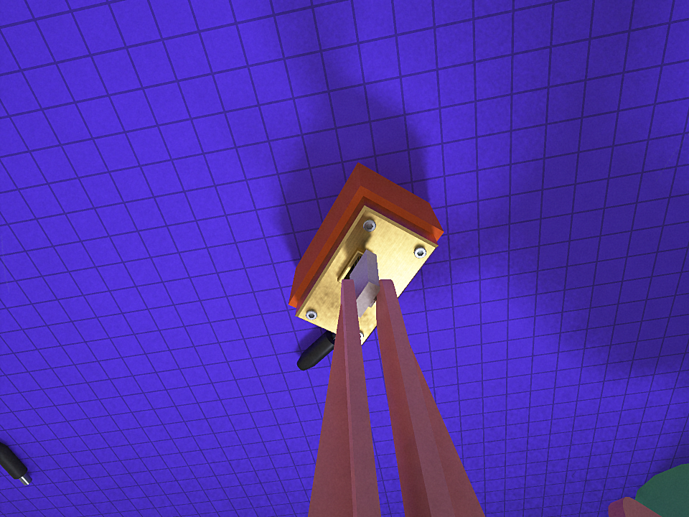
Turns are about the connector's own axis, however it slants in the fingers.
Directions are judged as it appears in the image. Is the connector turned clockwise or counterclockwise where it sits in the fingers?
clockwise

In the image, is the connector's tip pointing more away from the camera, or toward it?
away
